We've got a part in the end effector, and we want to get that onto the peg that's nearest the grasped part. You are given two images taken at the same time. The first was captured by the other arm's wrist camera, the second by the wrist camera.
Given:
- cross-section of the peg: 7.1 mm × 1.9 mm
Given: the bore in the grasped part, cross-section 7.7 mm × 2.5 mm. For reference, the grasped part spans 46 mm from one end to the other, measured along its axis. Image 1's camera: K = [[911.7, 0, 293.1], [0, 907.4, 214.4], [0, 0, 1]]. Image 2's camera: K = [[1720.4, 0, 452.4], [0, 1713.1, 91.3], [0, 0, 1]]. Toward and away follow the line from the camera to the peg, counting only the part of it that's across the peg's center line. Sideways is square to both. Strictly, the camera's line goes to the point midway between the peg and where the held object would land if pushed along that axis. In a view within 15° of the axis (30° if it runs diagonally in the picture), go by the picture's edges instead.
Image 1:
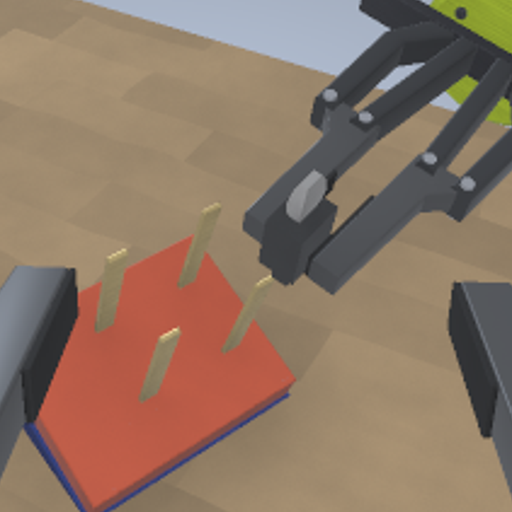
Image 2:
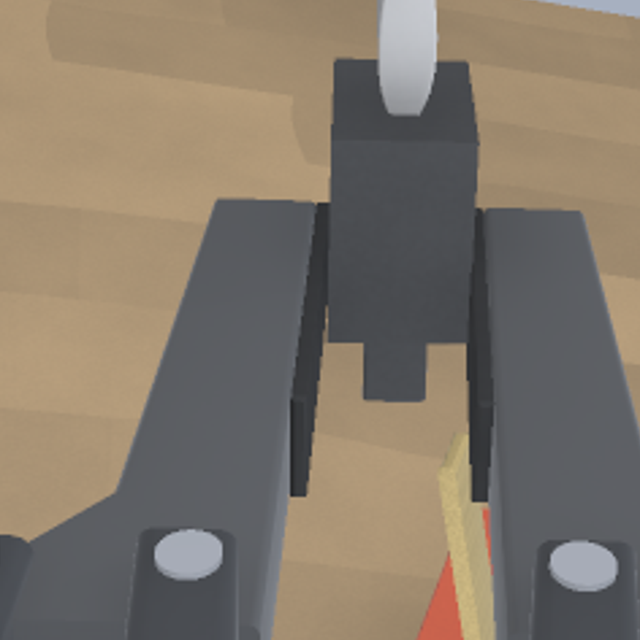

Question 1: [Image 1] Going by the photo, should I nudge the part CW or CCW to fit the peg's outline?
Nudge it 16° CW.
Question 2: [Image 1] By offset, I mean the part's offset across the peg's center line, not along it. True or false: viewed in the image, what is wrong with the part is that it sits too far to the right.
True
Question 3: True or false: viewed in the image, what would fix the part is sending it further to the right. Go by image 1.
False
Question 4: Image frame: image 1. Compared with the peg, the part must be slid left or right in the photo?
Left
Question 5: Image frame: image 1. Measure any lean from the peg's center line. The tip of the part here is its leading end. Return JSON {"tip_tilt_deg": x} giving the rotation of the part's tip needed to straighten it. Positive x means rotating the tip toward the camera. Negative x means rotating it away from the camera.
{"tip_tilt_deg": -5}
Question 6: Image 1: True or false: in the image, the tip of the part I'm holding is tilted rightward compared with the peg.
True
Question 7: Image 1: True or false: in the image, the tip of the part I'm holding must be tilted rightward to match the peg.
False
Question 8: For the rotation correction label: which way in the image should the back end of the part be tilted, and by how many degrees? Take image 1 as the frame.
Right, 9°
